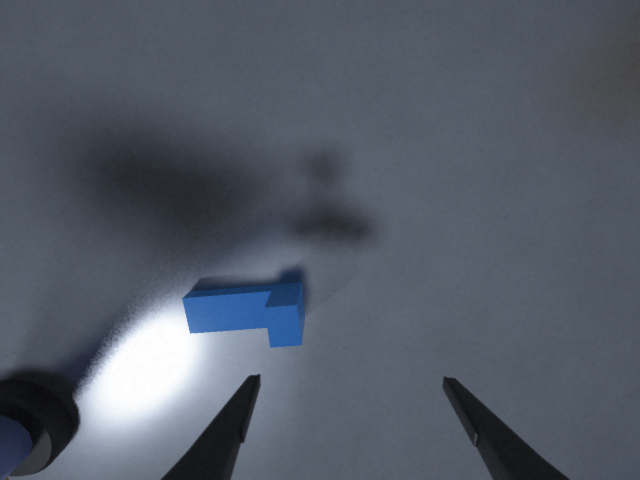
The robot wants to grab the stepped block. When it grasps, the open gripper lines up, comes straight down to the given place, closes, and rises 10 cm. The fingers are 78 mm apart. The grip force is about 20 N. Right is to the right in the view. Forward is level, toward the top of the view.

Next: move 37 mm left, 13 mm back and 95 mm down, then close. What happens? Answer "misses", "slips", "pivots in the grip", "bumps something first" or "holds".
holds

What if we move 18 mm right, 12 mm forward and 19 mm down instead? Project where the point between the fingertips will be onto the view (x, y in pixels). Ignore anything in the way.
(386, 332)
